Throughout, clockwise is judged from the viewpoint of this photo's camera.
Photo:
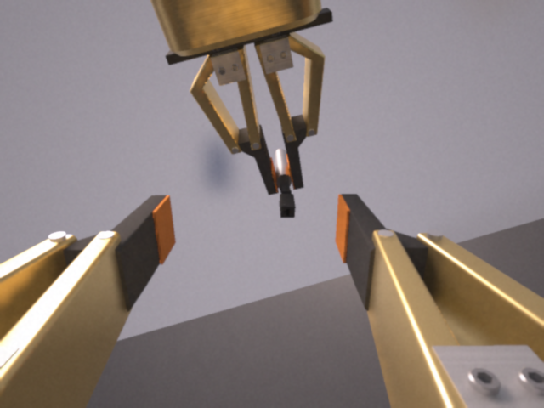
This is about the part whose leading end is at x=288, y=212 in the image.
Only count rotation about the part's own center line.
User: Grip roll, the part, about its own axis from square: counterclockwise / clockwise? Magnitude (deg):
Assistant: 16 deg clockwise
